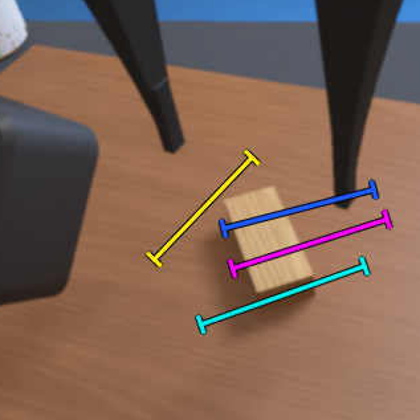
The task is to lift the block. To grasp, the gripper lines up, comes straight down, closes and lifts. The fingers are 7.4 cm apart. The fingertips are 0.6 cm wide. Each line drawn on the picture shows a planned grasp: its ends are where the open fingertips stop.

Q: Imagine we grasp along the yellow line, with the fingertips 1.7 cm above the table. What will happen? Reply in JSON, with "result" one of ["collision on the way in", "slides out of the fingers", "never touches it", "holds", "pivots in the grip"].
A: {"result": "never touches it"}
